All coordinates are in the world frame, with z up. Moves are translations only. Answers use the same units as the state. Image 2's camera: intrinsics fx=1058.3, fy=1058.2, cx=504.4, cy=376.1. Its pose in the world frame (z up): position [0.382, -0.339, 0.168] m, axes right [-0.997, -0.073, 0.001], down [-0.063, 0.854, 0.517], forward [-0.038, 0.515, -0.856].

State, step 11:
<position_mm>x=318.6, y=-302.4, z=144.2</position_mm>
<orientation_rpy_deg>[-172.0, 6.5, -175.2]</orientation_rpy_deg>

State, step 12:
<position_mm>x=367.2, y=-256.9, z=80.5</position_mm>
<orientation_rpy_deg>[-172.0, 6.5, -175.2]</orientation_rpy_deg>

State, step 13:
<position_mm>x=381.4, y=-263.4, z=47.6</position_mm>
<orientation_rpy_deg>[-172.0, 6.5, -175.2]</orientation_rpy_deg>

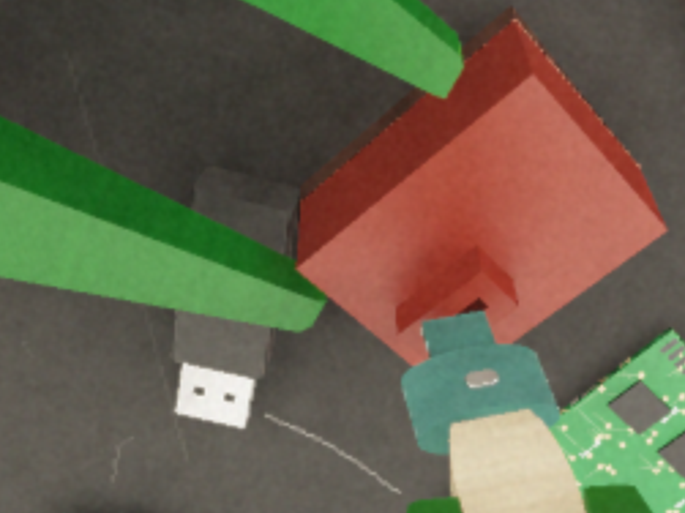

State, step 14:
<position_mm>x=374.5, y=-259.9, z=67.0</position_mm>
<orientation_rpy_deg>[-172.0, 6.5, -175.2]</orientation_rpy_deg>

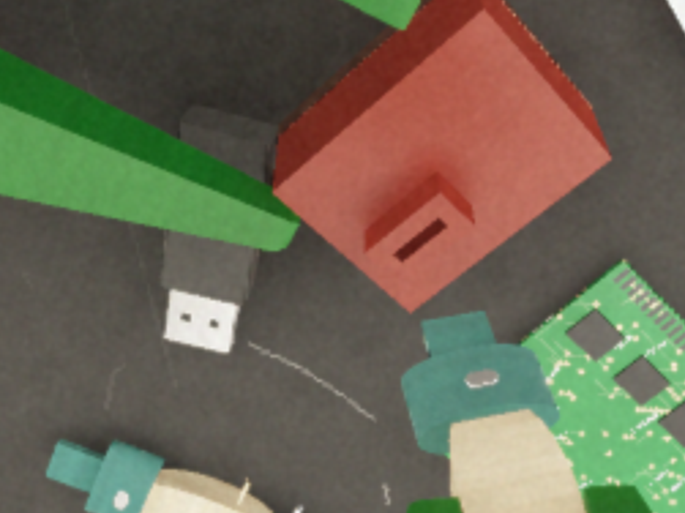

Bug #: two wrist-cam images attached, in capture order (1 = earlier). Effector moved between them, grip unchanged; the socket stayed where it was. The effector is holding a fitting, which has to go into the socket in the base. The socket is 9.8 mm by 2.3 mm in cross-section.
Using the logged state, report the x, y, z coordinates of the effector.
x=374.5, y=-259.9, z=67.0
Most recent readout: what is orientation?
[-172.0, 6.5, -175.2]
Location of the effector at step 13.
x=381.4, y=-263.4, z=47.6
